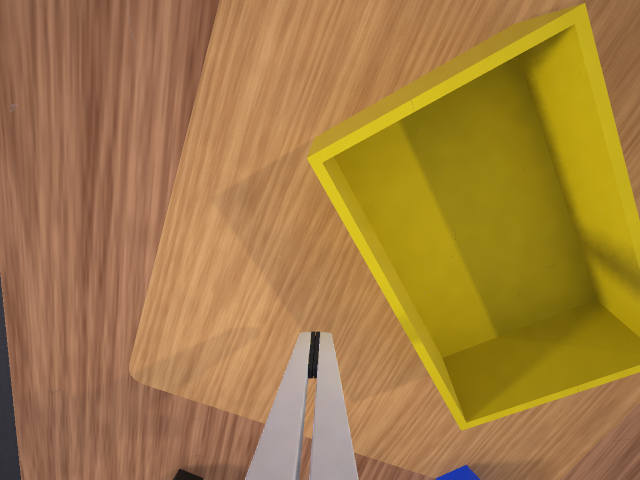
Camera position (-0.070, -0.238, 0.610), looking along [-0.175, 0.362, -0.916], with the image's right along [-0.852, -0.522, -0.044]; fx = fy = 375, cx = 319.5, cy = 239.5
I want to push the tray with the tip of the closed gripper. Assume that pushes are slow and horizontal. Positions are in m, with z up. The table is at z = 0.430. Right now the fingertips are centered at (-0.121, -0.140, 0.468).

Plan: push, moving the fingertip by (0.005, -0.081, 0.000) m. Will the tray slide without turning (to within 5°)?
No
